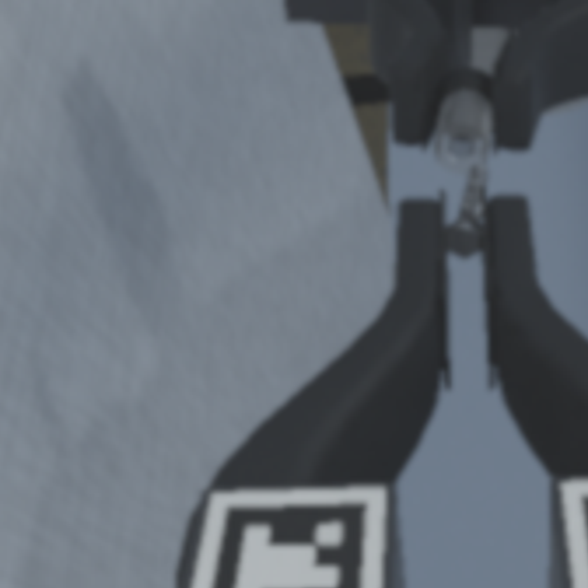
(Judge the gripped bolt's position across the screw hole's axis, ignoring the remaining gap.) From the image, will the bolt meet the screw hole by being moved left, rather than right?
Yes
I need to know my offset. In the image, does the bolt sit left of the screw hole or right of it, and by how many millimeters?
Right of it, 3 mm
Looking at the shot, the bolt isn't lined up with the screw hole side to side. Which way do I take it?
Left
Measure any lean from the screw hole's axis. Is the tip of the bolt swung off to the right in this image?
Yes.
